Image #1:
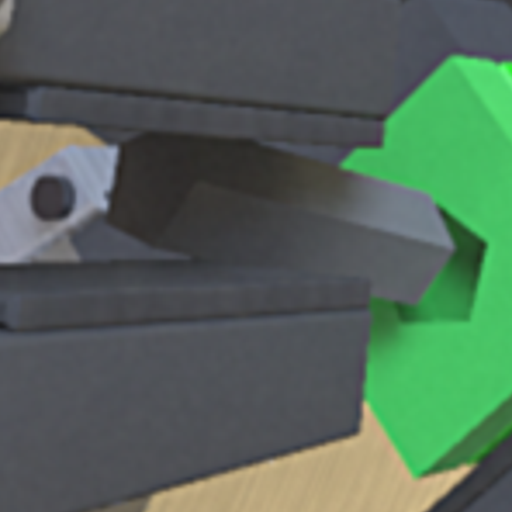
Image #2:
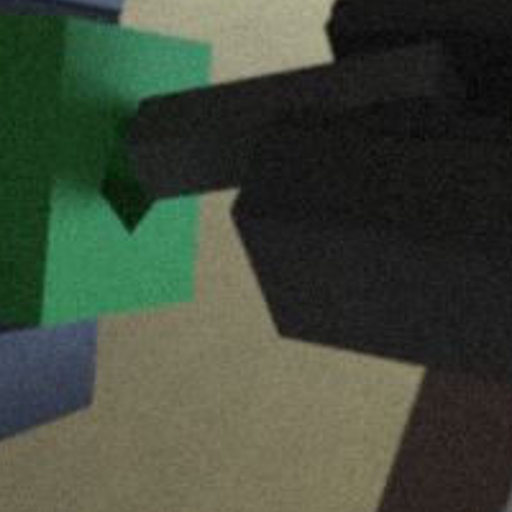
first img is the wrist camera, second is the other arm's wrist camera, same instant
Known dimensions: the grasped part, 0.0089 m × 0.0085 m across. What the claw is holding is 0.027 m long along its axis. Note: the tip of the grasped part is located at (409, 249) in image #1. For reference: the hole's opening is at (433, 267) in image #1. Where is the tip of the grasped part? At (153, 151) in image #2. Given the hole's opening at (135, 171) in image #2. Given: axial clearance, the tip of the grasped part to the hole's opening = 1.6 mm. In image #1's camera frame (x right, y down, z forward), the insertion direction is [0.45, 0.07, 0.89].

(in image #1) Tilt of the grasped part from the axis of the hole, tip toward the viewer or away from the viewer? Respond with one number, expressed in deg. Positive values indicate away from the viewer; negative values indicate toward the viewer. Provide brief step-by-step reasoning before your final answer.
If it were straight, the grasped part would be seen about 34° from end-on
It's seen about 42° from end-on
Its rear end leans 42 - 34 = 8° away from the viewer, so its tip points toward the viewer
Answer: -8

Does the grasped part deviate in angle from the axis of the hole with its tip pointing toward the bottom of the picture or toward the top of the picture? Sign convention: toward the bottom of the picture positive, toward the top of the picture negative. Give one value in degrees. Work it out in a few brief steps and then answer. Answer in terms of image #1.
Tip at (409, 249)
20 mm back along its center line: (225, 202)
If it were straight, that would be at (248, 255)
The difference has a component of 55.0 px toward the top of the picture
At about 14.3 px/mm, that's 55.0 / 14.3 = 3.8 mm
Its rear end leans asin(3.8 / 20) = 11° that way, so its tip points toward the bottom of the picture
Answer: 11

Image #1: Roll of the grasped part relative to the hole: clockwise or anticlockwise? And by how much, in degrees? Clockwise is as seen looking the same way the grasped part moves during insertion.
21° clockwise

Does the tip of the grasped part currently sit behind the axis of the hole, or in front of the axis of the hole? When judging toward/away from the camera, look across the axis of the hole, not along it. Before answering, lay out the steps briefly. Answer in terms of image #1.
Image #1: tip at (409, 249), hole at (433, 267)
Image #2: tip at (153, 151), hole at (135, 171)
Let g be the gap along the axis, d the offset away from image #1's camera, and s the offset downward in image #1
s ≈ -1.5 mm
In image #1 it looks 1.8 mm out along the axis: 0.54 g + 0.84 d + 0.01 s = 1.8
In image #2 it looks 1.3 mm out along the axis: 0.85 g - 0.44 d - 0.29 s = 1.3
Solving: g = 1.6 mm, d = 1.1 mm
Answer: Behind
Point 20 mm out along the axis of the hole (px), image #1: (276, 276)
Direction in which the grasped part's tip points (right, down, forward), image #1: [0.55, 0.25, 0.80]
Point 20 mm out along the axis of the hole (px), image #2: (348, 192)
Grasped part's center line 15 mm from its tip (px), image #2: (312, 123)
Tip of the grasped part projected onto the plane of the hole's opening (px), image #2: (137, 149)
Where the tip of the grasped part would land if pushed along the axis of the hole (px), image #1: (420, 248)
